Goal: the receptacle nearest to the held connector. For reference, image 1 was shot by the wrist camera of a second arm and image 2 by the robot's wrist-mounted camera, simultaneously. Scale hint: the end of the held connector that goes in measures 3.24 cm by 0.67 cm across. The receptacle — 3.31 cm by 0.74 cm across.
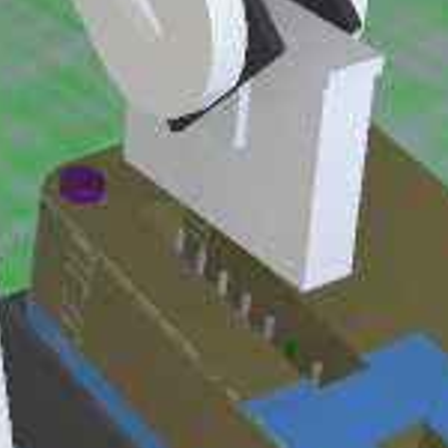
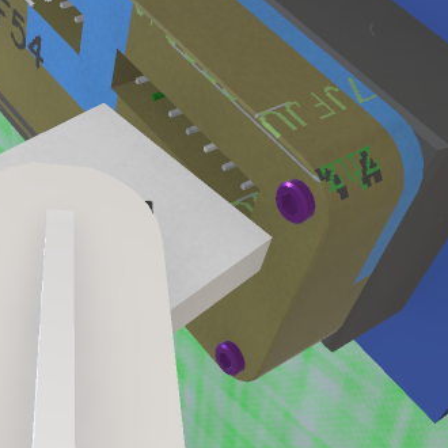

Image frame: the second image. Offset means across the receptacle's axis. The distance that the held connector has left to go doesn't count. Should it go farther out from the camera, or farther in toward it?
Farther out from the camera, 3 mm.
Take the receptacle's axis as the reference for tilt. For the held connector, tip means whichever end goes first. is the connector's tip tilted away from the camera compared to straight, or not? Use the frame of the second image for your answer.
yes
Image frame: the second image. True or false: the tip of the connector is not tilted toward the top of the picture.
False
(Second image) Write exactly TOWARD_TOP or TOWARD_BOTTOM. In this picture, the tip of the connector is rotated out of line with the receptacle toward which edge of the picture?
TOWARD_TOP
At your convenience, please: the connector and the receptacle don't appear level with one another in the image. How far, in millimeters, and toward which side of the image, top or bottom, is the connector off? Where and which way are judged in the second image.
Toward the bottom, 6 mm
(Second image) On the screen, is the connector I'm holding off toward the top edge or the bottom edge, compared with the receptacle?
bottom
